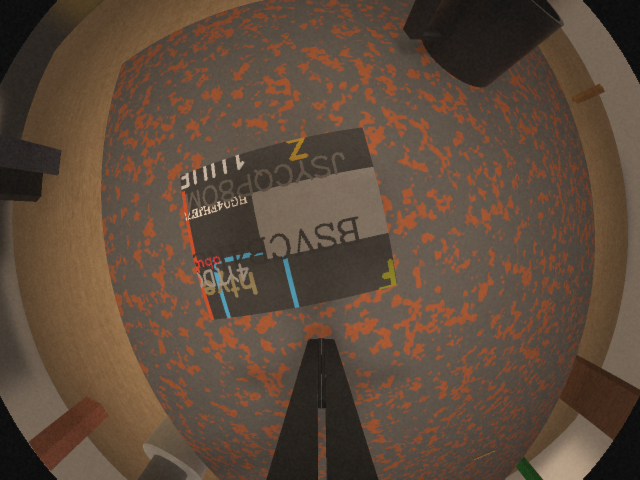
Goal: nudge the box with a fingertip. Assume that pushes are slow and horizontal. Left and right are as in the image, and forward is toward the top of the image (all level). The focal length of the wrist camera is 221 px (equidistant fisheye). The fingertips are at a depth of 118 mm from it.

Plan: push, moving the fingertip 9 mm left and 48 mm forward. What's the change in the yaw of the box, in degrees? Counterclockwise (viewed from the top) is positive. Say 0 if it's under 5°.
0
